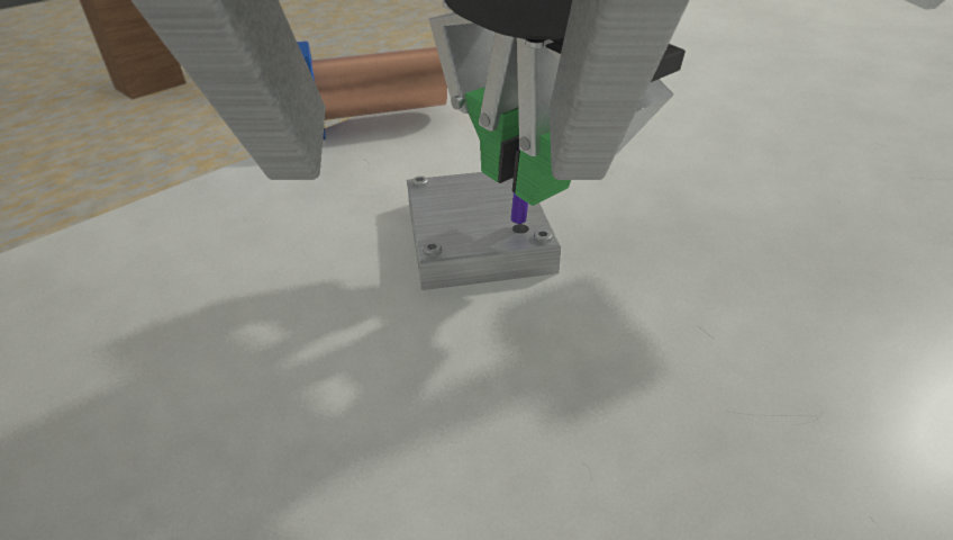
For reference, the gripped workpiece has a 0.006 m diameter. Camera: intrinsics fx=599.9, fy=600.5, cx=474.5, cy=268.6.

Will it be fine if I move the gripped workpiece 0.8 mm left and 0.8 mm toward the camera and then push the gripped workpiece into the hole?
Not yet. That move goes the wrong way. Tilt the gripped workpiece's upper end 4.5° left and 3.7° away from the camera, pivoting on its tip. Move the gripped workpiece 0.8 mm right and 0.8 mm toward the camera. Then push it straight in.
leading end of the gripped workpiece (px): [518, 219]
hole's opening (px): [520, 228]
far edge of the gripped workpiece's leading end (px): [518, 214]
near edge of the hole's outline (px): [520, 233]
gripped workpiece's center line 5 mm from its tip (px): [519, 208]
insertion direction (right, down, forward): [0.03, 0.79, 0.61]
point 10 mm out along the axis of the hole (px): [521, 206]
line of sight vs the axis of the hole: 56.1°
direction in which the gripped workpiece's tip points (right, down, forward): [-0.05, 0.75, 0.66]
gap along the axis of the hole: 3.8 mm
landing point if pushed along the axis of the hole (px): [518, 227]
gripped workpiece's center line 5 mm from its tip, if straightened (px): [518, 207]
